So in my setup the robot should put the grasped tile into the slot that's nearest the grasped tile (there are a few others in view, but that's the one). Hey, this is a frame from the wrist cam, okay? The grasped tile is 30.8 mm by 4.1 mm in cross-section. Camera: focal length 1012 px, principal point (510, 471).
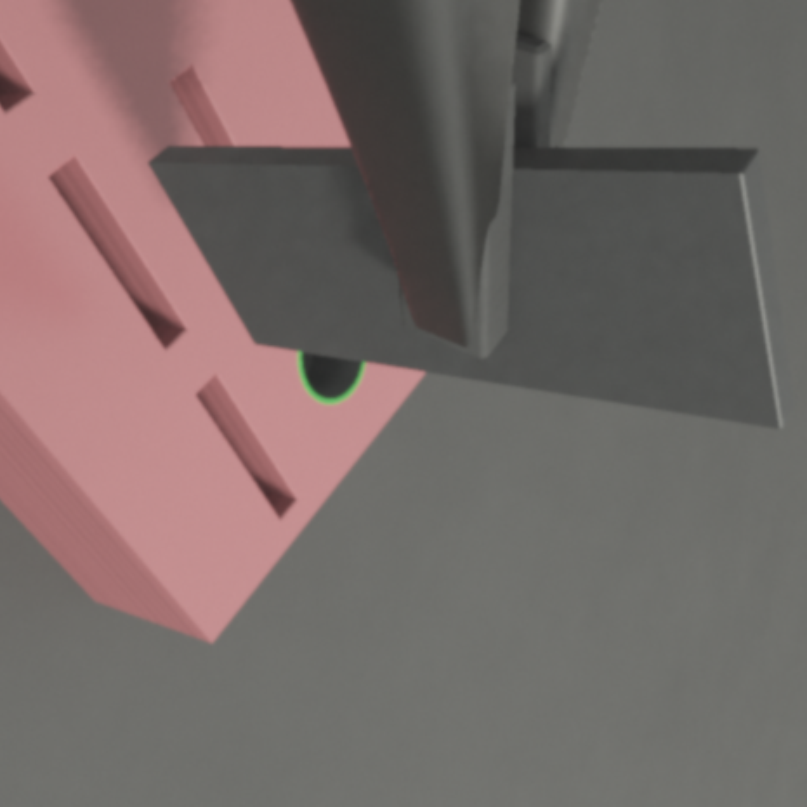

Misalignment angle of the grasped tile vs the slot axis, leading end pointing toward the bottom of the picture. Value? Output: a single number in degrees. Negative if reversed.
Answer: -1
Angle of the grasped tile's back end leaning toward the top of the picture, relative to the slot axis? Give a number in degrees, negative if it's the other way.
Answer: -1
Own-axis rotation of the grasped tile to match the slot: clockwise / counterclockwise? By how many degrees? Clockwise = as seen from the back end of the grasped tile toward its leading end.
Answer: 0°
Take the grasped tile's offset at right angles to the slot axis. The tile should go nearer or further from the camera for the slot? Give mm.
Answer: Further, 1.3 mm.
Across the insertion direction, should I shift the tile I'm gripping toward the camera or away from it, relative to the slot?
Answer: I should shift it away from the camera.
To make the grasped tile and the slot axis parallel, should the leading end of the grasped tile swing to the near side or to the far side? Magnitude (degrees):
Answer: Near side, 1°
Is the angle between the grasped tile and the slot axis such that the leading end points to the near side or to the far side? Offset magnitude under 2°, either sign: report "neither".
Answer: neither
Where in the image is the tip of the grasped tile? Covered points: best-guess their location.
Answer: (213, 251)
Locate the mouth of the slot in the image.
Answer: (123, 258)
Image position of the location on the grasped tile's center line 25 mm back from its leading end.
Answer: (341, 262)
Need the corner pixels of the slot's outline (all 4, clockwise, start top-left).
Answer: (48, 176), (75, 155), (187, 328), (166, 349)
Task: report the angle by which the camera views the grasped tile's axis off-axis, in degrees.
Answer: 39°
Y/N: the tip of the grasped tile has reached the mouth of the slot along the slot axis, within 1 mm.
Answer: No
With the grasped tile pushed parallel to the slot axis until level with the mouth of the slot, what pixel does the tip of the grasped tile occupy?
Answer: (116, 246)
